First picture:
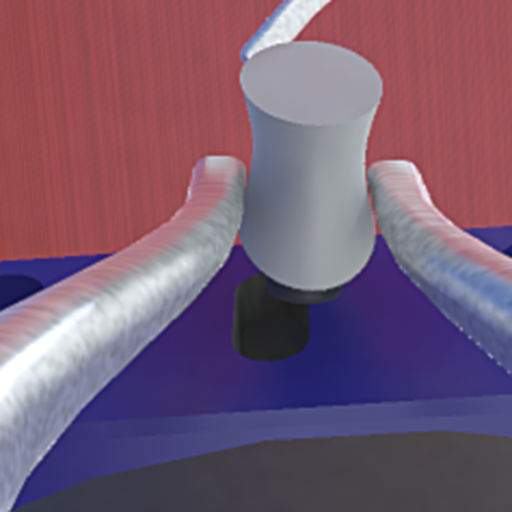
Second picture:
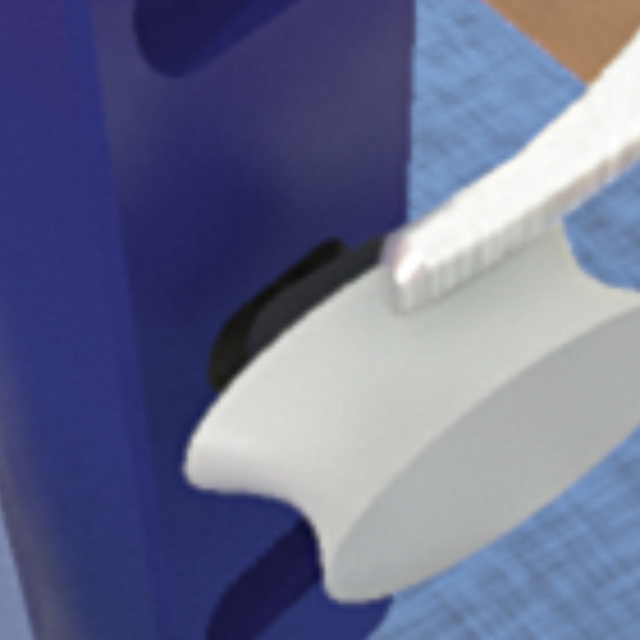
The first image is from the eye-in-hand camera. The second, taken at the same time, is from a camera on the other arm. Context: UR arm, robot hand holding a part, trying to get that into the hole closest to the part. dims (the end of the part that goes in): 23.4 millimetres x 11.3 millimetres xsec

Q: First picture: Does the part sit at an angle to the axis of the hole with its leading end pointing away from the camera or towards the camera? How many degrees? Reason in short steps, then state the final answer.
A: If it were straight, the part would be seen about 58° from end-on
It's seen about 67° from end-on
Its back end leans 67 - 58 = 9° away from the camera, so its leading end points towards the camera
Answer: Towards, 9°
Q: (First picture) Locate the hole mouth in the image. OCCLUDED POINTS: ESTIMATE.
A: (271, 313)
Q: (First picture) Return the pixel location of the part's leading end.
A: (303, 271)
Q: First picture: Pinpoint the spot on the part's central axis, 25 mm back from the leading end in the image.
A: (309, 108)
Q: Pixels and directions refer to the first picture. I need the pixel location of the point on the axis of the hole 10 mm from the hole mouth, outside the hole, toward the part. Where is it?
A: (265, 256)
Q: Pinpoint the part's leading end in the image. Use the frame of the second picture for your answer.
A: (328, 307)
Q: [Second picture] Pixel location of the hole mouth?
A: (280, 316)
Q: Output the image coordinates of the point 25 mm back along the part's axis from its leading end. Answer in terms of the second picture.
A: (494, 420)
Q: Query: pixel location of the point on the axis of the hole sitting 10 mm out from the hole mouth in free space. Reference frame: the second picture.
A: (349, 358)
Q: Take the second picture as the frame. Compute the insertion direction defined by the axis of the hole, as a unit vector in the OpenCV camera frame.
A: [-0.75, -0.53, 0.40]
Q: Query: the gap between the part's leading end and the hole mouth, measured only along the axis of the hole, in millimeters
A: 7.0 mm
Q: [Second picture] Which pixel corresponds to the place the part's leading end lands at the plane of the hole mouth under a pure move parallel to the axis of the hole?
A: (279, 278)
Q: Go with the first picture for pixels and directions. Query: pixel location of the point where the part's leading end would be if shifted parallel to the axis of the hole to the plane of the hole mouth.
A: (306, 311)
